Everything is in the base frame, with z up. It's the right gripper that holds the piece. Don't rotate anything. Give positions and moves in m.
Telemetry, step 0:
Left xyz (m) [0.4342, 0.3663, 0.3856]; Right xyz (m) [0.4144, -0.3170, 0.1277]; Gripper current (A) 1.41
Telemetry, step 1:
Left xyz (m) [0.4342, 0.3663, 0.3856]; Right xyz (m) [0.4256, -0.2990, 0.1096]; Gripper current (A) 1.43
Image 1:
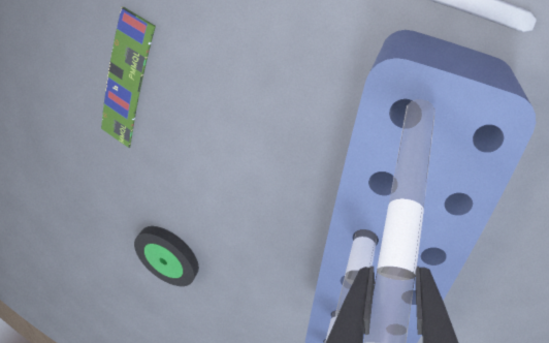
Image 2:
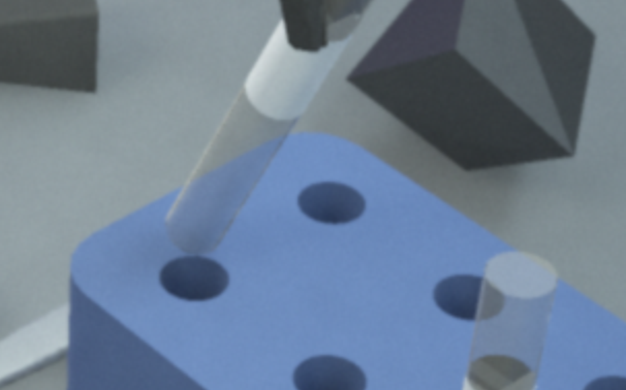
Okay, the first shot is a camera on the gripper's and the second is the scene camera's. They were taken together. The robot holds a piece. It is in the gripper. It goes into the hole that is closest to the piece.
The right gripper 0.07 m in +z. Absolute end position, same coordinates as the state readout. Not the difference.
[0.4256, -0.2990, 0.1796]
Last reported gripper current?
1.43 A
